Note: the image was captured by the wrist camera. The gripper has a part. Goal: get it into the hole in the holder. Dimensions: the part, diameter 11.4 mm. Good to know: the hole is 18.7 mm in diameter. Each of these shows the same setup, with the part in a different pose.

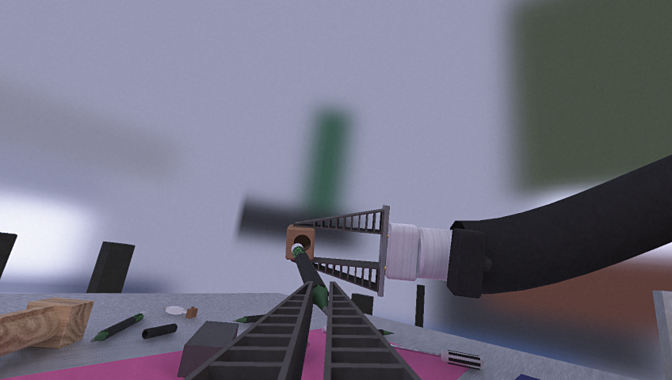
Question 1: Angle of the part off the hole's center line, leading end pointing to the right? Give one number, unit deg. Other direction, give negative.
-9

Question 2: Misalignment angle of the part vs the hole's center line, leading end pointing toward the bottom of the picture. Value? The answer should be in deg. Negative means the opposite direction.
0
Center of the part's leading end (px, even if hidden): (297, 248)
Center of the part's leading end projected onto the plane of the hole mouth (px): (298, 243)

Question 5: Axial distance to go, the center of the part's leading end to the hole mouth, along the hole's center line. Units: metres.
Unclear from nearly end-on: roughly 0.007 to 0.040 m. A look from the side would settle it.

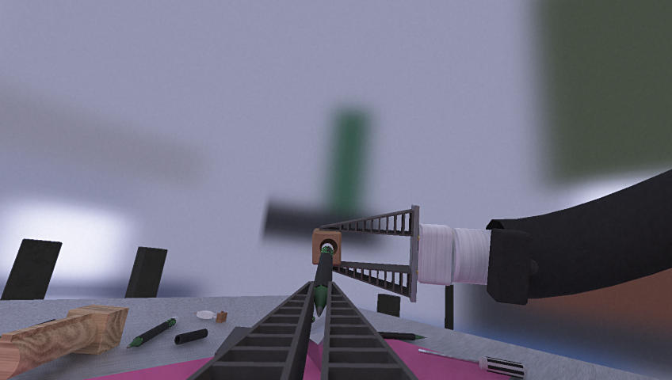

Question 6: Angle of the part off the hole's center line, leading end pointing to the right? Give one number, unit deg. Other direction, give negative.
0

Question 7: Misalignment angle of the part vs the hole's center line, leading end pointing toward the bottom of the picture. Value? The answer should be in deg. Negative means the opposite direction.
0
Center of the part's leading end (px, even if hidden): (327, 248)
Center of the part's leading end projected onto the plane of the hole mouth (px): (327, 245)

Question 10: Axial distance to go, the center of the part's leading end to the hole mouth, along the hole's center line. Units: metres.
Unclear from nearly end-on: roughly 0.000 to 0.026 m. A look from the side would settle it.

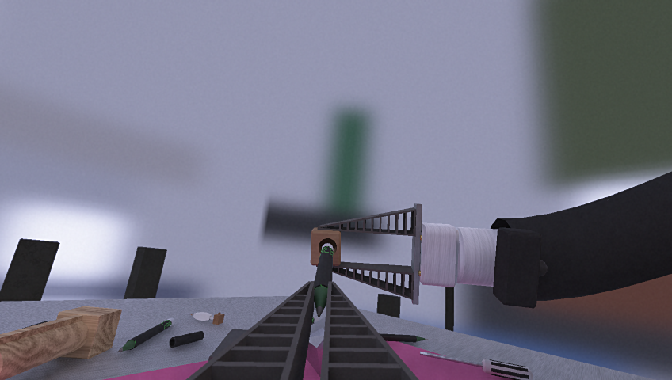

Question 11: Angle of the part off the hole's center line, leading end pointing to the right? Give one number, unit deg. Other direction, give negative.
0

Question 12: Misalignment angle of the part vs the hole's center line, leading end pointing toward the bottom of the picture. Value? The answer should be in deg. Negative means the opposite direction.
0
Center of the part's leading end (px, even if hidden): (327, 248)
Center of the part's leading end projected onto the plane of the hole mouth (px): (327, 247)

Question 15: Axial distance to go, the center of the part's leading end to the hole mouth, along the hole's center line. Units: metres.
Unclear from nearly end-on: roughly 0.000 to 0.015 m. A look from the side would settle it.

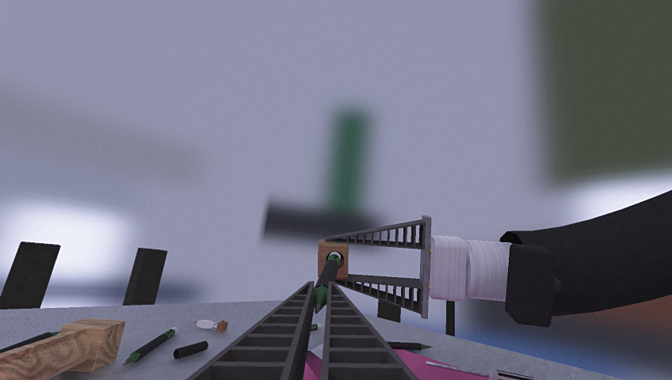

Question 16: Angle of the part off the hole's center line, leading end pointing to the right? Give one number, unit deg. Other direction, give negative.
3

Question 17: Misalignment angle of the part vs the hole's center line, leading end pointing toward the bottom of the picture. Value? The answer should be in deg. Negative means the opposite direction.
4
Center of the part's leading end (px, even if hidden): (334, 257)
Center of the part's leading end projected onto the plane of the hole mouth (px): (334, 256)

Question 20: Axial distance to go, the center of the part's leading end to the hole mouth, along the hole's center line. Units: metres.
Unclear from nearly end-on: roughly 0.000 to 0.012 m. A look from the side would settle it.

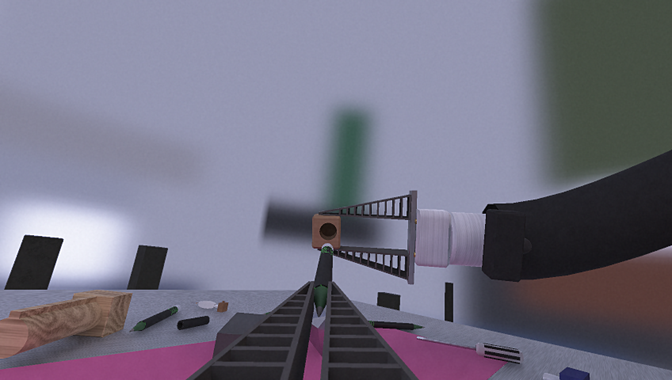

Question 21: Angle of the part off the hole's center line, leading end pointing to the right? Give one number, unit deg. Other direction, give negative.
0

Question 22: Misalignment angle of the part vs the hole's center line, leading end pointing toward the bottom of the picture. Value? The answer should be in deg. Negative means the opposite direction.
0
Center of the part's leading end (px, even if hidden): (327, 248)
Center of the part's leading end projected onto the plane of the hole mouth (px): (328, 244)

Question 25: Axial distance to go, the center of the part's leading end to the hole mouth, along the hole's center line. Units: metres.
Unclear from nearly end-on: roughly 0.001 to 0.033 m. A look from the side would settle it.

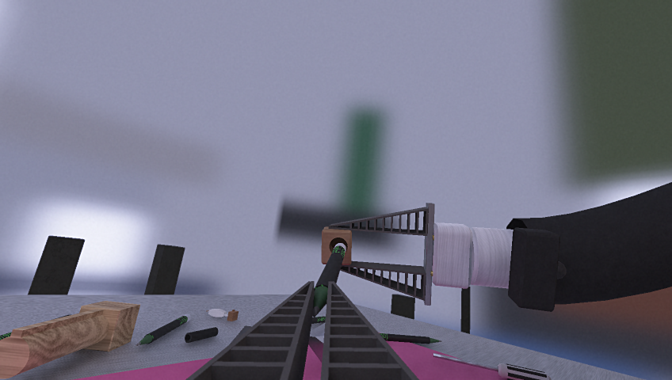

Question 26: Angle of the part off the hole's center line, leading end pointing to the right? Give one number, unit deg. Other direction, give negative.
3

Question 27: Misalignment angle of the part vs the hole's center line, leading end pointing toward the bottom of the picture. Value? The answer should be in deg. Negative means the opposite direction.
0
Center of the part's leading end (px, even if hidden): (340, 248)
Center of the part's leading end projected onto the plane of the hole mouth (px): (340, 247)

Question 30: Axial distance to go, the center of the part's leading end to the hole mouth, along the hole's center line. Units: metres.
Unclear from nearly end-on: roughly 0.000 to 0.015 m. A look from the side would settle it.

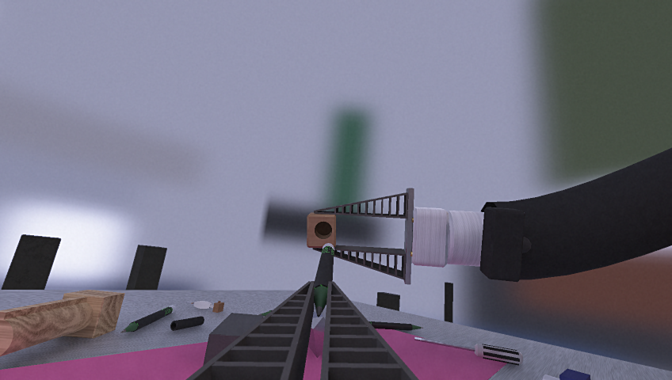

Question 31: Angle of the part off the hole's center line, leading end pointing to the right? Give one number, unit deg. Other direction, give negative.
0

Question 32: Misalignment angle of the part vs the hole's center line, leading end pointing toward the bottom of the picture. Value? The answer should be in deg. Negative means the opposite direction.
0
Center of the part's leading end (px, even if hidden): (328, 248)
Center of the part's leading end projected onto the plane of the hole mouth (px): (328, 245)

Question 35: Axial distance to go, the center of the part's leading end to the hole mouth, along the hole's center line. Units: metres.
Unclear from nearly end-on: roughly 0.000 to 0.026 m. A look from the side would settle it.

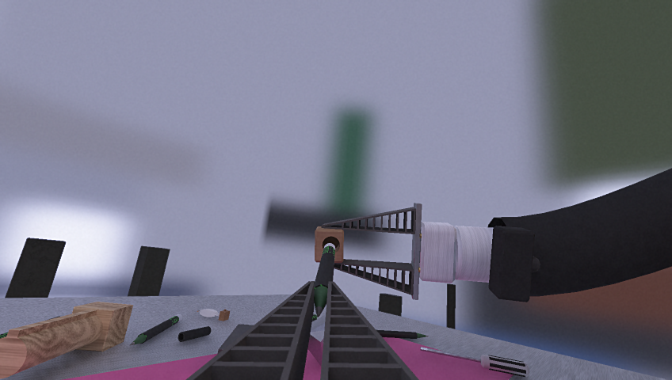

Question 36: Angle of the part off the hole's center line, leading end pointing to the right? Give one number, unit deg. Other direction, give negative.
1

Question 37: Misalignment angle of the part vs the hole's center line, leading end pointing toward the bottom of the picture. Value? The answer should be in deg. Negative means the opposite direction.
0
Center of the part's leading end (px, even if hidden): (329, 248)
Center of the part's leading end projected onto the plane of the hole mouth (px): (330, 244)

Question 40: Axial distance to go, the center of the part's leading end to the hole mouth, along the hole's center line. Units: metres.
Unclear from nearly end-on: roughly 0.000 to 0.028 m. A look from the side would settle it.
